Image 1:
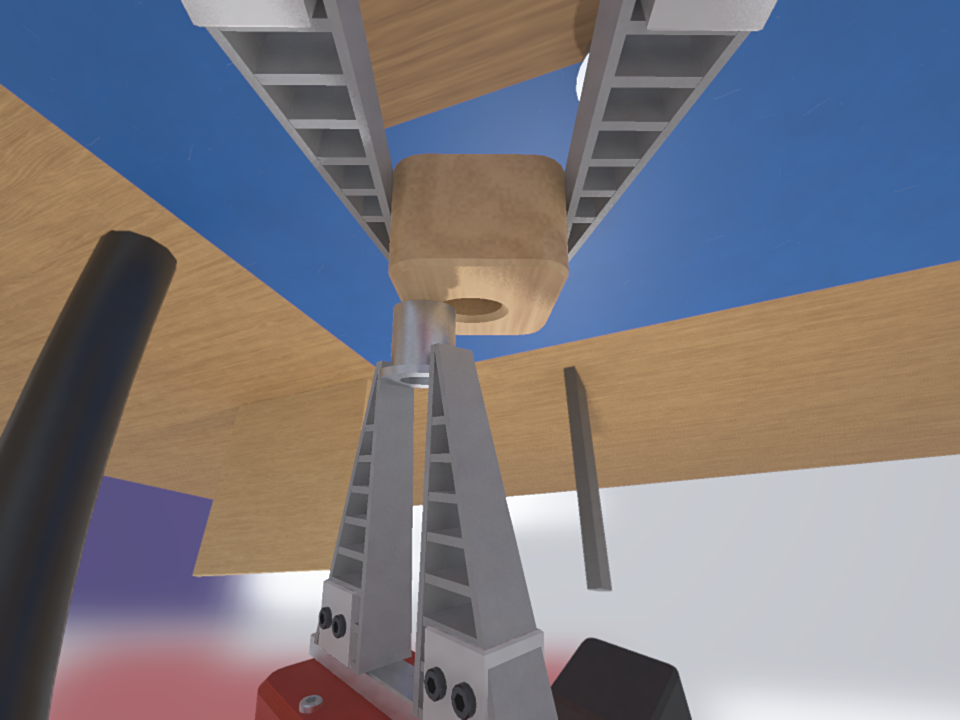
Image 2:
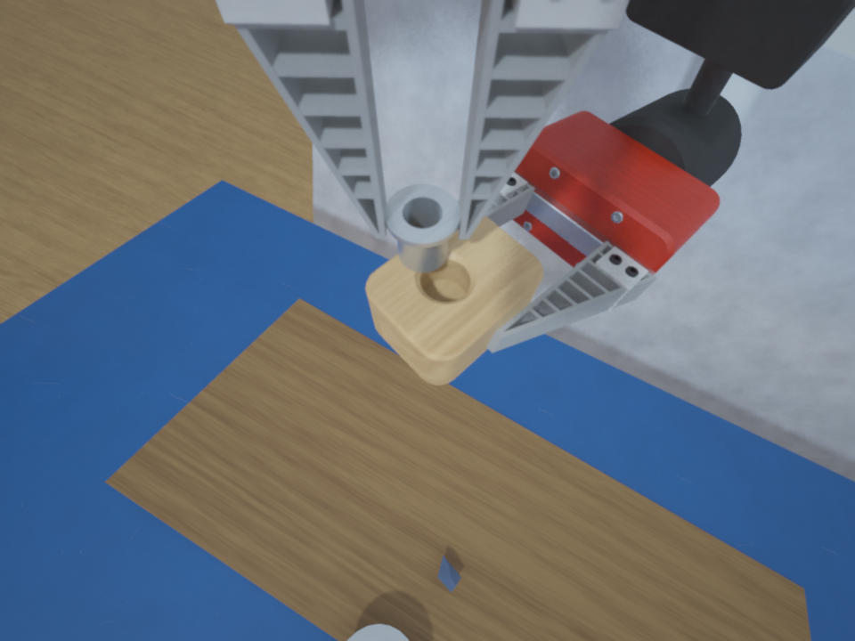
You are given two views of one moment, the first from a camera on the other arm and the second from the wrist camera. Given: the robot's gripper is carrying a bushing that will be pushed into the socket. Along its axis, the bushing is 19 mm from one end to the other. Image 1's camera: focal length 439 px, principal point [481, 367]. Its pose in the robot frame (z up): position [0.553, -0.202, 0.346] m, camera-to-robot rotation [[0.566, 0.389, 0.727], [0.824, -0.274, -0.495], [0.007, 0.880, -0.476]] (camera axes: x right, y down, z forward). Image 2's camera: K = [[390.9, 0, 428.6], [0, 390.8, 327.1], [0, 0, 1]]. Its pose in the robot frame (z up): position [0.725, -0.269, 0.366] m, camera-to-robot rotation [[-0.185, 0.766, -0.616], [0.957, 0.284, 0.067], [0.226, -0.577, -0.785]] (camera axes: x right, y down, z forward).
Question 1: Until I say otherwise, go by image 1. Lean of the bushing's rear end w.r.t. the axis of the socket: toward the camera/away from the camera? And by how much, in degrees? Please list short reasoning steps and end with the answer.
Leading end at [425, 310]
10 mm back along its center line: [423, 346]
If it were straight, that would be at [423, 346]
The difference has a component of 0.1 px away from the camera
At about 0.98 px/mm, that's 0.1 / 0.98 = 0.1 mm
Its rear end leans asin(0.1 / 10) = 1° that way, so its leading end points toward the camera
Answer: Away, 1 deg
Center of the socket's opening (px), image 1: [471, 311]
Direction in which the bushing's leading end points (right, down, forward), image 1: [0.01, -0.98, 0.20]
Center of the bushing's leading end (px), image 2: [422, 251]
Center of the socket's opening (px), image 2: [445, 277]
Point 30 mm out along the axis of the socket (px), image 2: [451, 214]
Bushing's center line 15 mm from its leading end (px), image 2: [422, 222]
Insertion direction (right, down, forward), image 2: [-0.02, 0.43, 0.90]
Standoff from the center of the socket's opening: 0.2 mm
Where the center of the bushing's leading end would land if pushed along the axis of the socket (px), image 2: [422, 252]
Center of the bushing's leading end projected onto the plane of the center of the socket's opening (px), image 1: [425, 309]
